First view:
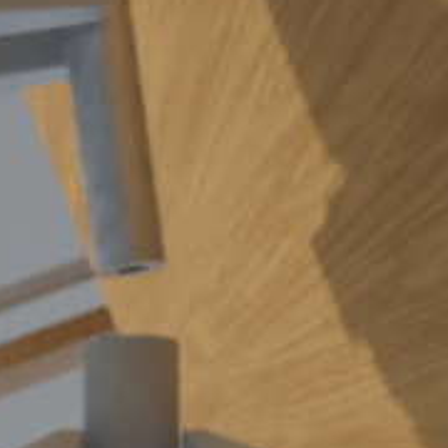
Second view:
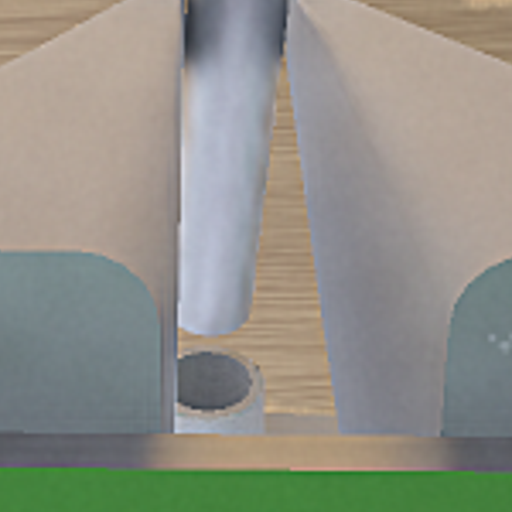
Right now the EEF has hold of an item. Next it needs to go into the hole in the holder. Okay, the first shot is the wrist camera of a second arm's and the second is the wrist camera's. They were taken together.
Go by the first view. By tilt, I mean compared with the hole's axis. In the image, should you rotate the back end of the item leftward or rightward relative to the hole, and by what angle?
Rightward, 8°

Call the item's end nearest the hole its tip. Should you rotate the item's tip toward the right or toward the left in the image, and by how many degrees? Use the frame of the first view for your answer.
Toward the left, 8°

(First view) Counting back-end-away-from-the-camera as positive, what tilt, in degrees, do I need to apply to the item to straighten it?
4 degrees
